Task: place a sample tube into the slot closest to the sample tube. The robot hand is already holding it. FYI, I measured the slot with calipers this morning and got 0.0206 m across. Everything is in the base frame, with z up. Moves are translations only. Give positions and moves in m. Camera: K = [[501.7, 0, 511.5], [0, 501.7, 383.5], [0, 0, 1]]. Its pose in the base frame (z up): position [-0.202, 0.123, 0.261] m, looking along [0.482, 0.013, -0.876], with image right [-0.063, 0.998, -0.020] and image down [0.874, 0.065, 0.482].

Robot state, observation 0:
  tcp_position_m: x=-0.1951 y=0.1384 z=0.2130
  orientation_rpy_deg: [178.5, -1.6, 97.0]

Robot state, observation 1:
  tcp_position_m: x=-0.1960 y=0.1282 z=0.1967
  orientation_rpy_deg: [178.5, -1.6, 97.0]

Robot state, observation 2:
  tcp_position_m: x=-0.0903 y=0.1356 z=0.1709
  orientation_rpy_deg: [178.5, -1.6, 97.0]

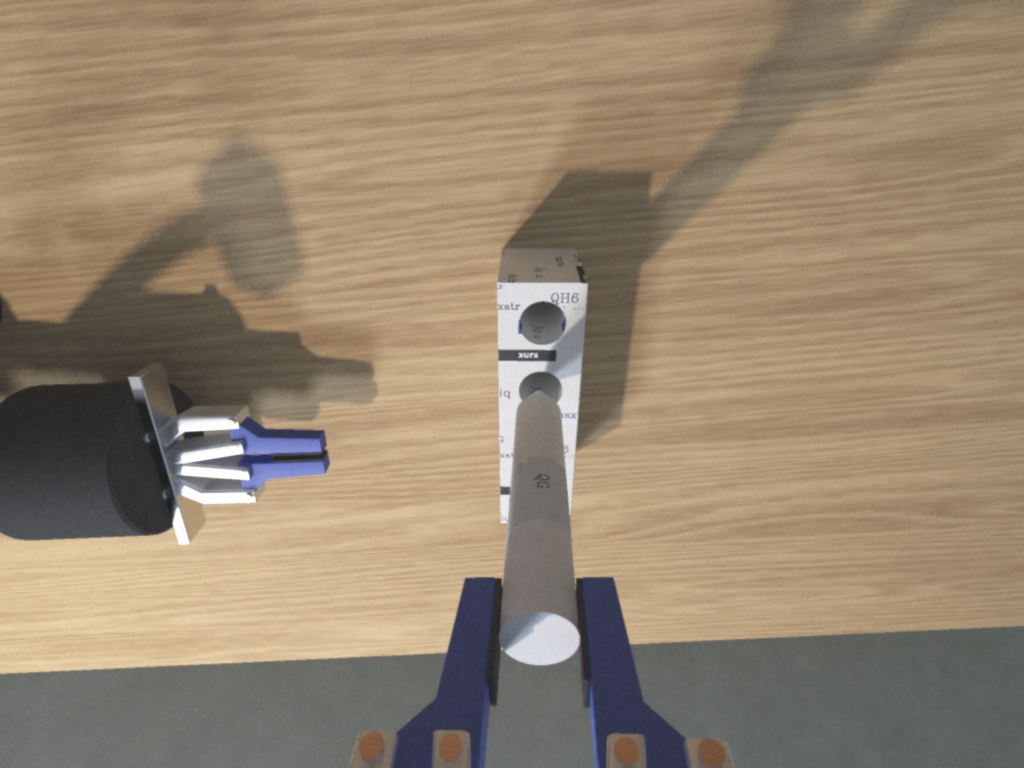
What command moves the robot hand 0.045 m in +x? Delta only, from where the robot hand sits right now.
x=0.0450 y=0.0000 z=0.0000

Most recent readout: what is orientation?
[178.5, -1.6, 97.0]

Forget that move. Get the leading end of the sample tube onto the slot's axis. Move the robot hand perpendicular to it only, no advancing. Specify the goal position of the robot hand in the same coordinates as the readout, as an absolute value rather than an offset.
x=-0.0883 y=0.1370 z=0.1709
